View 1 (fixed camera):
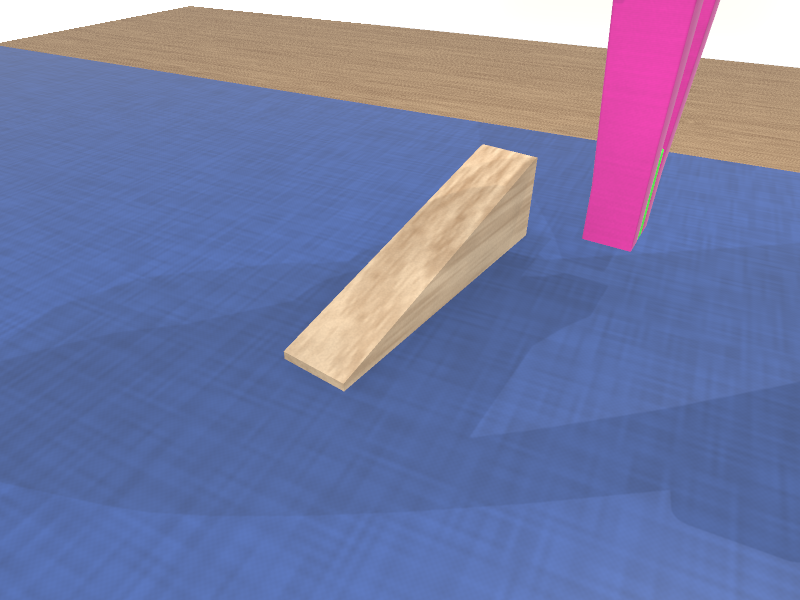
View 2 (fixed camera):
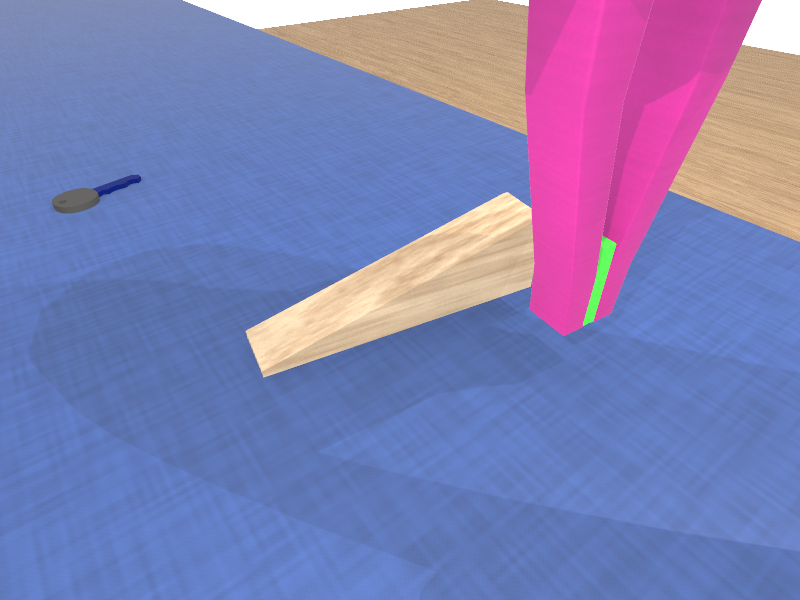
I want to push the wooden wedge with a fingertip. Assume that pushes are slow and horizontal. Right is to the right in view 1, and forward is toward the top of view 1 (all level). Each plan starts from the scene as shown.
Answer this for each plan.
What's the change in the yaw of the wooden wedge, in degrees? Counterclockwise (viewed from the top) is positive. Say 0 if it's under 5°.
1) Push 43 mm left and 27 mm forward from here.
15
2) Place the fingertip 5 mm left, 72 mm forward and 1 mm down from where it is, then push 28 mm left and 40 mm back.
0
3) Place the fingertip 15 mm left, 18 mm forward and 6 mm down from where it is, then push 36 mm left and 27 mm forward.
30
